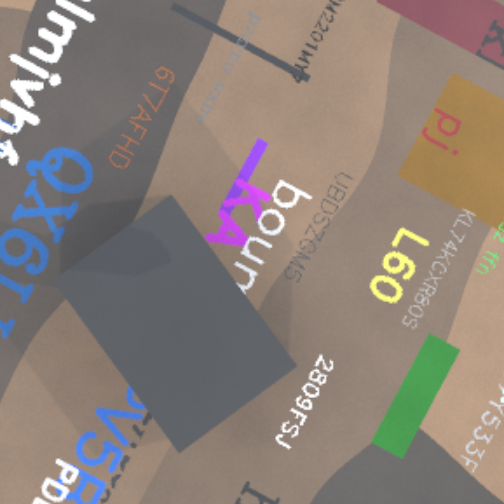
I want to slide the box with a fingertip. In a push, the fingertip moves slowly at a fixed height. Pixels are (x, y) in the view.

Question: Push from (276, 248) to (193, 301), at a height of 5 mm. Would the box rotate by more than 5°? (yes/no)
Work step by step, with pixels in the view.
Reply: In the view, it goes mostly left.
The center of mass is at (174, 319).
The push's line passes through the center of mass.
Pushing left, through the center of mass, slides it with almost no turn.
Answer: no
